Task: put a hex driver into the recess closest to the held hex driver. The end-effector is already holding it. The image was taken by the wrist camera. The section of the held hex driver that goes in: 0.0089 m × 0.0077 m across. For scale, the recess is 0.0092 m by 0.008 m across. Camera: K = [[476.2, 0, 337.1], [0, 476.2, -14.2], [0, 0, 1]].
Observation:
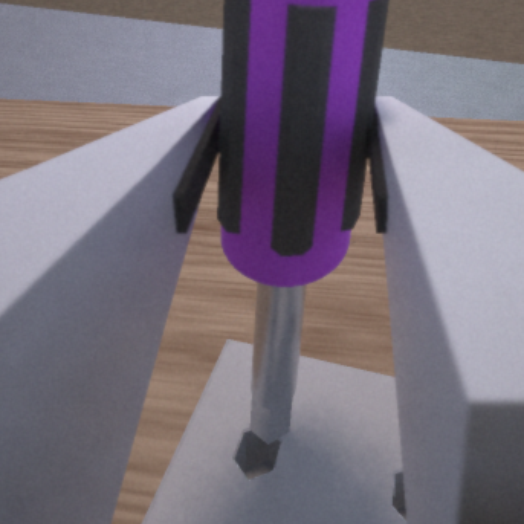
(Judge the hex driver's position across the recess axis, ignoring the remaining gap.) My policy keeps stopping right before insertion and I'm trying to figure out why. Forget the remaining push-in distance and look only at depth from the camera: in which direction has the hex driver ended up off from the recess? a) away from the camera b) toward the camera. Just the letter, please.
a

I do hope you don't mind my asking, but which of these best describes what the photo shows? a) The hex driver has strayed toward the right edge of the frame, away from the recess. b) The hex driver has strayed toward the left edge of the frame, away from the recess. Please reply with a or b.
a

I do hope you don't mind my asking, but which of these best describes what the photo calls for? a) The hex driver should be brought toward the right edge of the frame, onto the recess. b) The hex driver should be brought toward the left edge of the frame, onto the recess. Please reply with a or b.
b

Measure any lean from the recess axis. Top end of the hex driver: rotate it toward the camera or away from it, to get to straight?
Away

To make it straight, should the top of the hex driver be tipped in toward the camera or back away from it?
It should be tipped 3 degrees back away from the camera.

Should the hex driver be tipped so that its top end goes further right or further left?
left

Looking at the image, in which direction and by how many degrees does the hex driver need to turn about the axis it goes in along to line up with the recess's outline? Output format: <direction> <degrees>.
clockwise 13
